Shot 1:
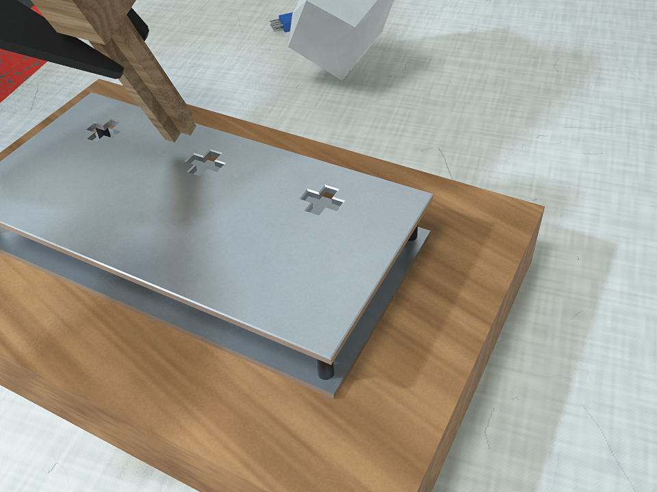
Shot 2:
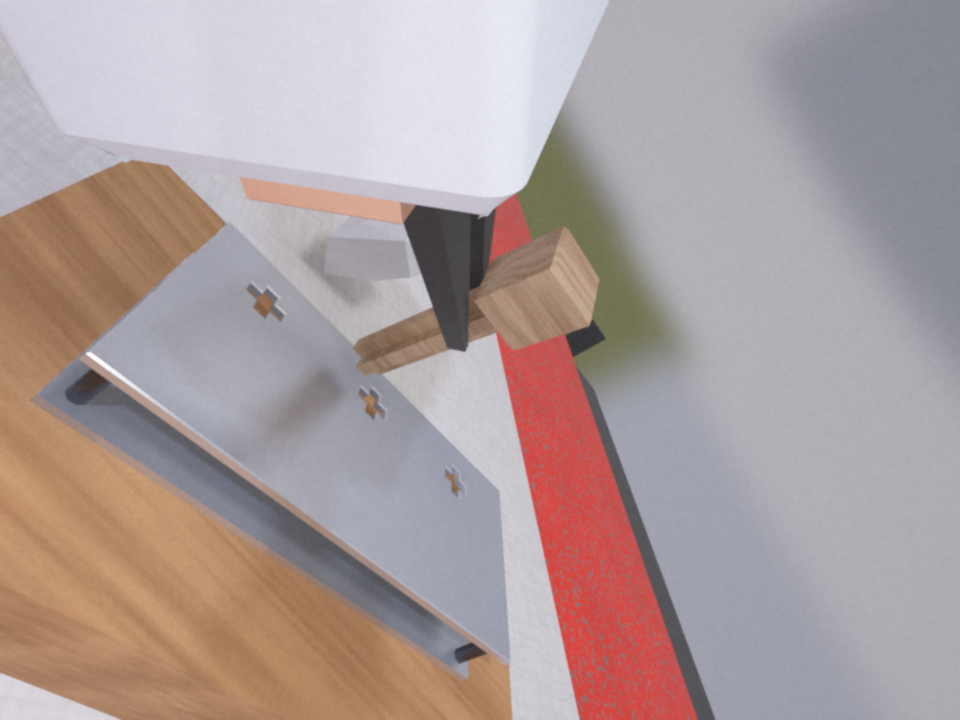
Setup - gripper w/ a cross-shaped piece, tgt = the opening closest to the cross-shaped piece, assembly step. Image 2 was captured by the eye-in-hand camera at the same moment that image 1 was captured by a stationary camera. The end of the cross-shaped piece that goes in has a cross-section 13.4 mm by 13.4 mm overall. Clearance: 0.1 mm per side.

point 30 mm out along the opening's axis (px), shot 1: (188, 91)
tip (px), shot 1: (178, 126)
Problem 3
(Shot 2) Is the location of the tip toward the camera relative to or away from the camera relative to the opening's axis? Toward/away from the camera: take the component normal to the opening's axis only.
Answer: toward
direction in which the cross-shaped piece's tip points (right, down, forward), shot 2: [-0.77, 0.25, 0.59]
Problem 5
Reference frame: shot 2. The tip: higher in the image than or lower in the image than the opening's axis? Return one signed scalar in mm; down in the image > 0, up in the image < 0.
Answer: -14.2
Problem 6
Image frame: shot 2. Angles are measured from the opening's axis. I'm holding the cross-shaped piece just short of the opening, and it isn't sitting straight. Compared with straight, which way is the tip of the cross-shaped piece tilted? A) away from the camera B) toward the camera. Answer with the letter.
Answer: A
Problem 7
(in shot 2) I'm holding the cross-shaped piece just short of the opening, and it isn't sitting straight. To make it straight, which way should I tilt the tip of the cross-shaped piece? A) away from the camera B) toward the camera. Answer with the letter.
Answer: B
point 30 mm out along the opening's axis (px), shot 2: (442, 361)
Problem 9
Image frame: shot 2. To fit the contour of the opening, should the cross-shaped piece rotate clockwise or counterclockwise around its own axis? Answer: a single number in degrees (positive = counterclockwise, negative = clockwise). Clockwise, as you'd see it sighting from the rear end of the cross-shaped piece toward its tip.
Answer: 0.0
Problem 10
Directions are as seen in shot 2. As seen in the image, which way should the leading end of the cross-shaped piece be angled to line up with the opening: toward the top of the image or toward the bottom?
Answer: bottom
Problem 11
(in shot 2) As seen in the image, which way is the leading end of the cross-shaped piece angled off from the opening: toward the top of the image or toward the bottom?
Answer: top
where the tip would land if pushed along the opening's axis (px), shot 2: (349, 369)
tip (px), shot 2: (368, 357)
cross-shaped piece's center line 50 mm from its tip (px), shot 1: (110, 31)
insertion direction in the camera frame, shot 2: [-0.82, 0.48, 0.31]
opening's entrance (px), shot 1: (204, 162)
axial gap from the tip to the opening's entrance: 8.7 mm
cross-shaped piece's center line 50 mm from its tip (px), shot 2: (482, 312)
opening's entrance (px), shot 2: (373, 403)
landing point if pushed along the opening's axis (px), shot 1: (183, 145)
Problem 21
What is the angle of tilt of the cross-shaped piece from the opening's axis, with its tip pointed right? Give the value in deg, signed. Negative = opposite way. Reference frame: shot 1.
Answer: +14.6
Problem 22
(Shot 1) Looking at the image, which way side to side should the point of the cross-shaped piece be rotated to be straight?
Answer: Left
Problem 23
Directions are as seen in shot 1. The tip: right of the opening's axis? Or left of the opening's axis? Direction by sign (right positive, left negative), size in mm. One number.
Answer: -6.1
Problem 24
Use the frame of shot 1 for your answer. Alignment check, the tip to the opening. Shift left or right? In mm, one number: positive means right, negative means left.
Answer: +6.1
